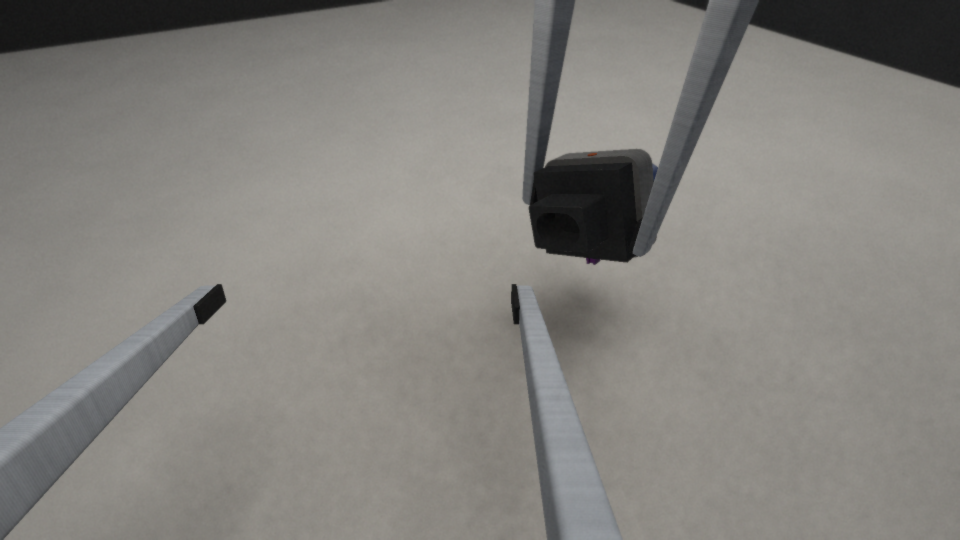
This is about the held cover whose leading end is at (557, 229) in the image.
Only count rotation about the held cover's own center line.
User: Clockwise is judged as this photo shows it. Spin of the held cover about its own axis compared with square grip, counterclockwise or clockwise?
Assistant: Counterclockwise
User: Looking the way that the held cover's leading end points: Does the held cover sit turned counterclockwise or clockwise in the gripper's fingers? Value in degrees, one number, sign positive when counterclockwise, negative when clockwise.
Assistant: -21.3
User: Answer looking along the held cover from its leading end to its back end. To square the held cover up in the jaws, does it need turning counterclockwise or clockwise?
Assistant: Clockwise
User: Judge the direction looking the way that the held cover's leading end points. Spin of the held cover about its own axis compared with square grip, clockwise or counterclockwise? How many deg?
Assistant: Clockwise, 21.3°
